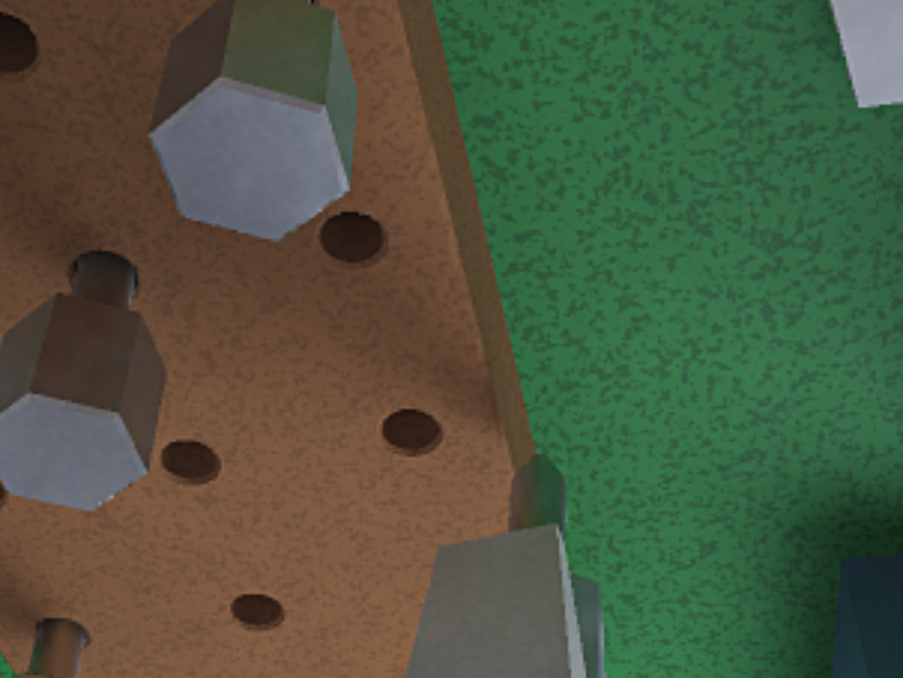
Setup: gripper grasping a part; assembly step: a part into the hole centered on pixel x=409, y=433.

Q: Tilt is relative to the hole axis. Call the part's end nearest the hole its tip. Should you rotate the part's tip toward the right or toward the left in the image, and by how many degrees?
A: Toward the left, 4.1°

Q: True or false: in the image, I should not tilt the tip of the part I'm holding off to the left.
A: False

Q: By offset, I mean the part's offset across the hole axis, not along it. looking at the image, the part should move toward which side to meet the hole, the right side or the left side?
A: the left side

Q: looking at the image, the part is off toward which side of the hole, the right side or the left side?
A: the right side

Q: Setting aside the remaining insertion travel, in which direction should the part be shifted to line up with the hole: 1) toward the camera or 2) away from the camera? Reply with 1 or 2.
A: 1

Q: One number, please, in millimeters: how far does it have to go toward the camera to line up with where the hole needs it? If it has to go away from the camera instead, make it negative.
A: +2.3 mm

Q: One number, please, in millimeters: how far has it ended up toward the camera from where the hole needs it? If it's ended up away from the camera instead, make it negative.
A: -2.3 mm
